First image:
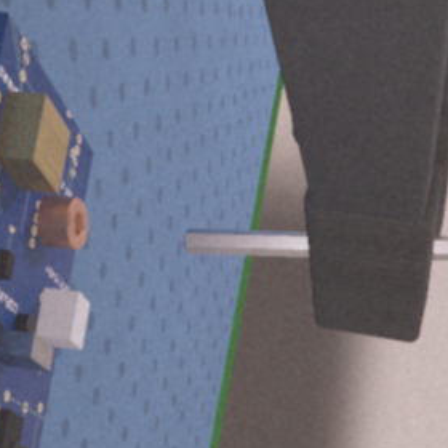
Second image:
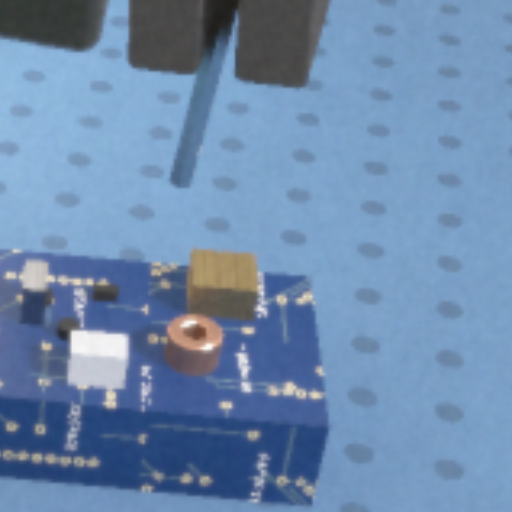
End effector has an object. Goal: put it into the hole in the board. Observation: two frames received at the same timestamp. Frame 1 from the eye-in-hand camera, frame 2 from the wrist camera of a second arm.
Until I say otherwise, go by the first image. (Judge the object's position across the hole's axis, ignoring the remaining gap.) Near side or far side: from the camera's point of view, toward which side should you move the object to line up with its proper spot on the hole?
Far side

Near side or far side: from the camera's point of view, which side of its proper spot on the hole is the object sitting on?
Near side

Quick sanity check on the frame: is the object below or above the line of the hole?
Below

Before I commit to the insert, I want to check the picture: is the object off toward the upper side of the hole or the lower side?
It's off toward the lower side in the picture.

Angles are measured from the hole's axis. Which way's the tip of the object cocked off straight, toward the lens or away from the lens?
Toward

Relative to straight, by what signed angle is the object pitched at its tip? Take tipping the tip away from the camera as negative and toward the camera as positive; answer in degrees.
+3°

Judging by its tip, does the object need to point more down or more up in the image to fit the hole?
up

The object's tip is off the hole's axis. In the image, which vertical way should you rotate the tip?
Up
